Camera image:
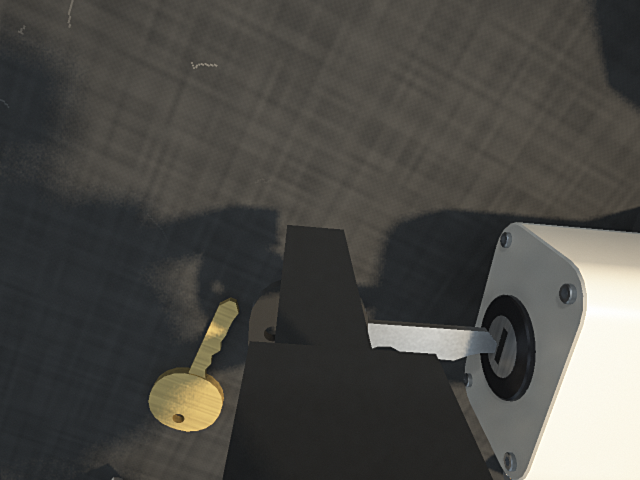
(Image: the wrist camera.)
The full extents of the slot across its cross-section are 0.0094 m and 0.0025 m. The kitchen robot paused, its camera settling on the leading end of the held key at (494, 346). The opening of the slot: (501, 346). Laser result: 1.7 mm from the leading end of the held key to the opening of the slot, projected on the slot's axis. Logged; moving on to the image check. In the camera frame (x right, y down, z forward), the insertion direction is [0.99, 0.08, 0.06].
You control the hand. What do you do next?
It's lined up and straight, so slide it straight in.
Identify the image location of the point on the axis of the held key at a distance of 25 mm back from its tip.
(392, 338)
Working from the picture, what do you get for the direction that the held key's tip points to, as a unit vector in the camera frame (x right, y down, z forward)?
[0.99, 0.08, 0.06]
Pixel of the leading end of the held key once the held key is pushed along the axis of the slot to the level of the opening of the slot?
(501, 346)
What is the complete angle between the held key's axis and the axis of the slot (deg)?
0°
